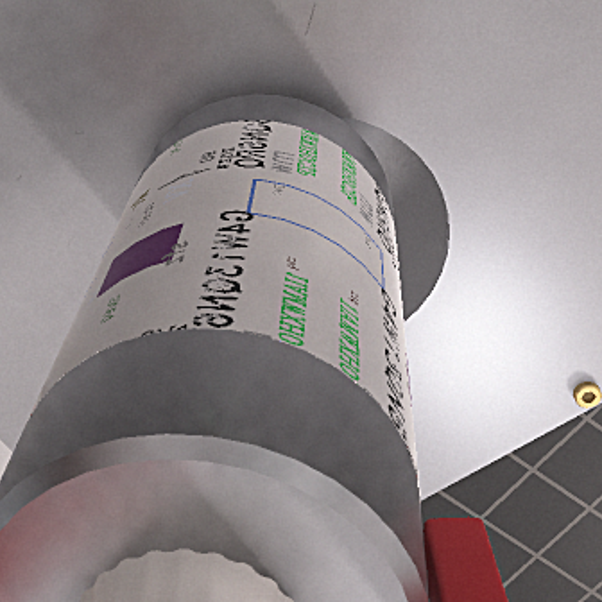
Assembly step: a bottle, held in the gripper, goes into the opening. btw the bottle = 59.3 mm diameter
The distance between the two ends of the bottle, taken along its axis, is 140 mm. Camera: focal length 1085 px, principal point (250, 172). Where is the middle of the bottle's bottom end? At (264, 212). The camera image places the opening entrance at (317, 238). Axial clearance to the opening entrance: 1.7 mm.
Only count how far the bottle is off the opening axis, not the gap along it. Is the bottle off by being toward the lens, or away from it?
Toward the lens, 8 mm.

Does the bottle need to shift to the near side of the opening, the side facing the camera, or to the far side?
far

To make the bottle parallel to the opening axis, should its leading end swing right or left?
Left

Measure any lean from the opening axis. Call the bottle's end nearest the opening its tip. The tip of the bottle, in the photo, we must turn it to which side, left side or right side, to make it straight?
left
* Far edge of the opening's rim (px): (318, 351)
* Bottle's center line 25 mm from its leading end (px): (255, 261)
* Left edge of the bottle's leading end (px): (147, 212)
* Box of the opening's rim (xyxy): [187, 115, 449, 351]
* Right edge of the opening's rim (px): (449, 236)
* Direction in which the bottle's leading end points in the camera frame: [0.08, -0.38, 0.92]
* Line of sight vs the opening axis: 26.1°
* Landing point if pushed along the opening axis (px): (264, 209)
